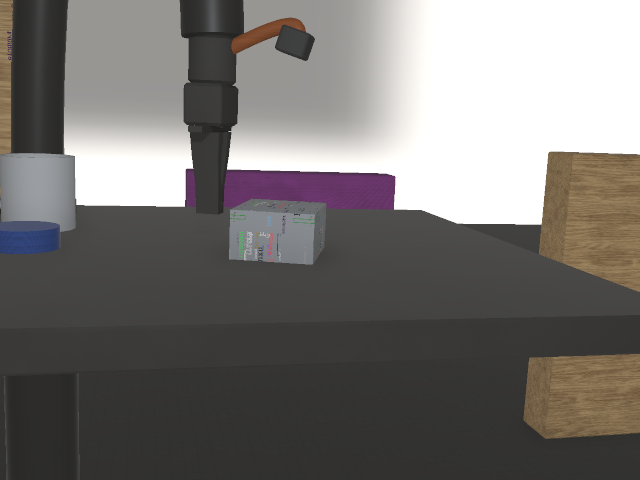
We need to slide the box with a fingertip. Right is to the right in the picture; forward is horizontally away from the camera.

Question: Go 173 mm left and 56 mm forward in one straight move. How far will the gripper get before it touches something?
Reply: About 161 mm
